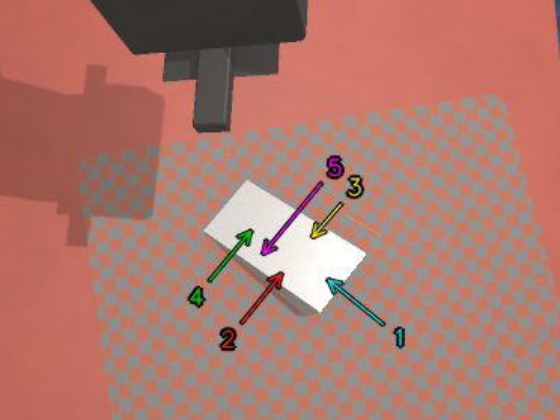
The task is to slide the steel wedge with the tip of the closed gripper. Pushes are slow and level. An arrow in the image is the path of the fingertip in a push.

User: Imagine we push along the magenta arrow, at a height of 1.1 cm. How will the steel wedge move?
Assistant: It slides, and turns counterclockwise by about 55° (seen from above).
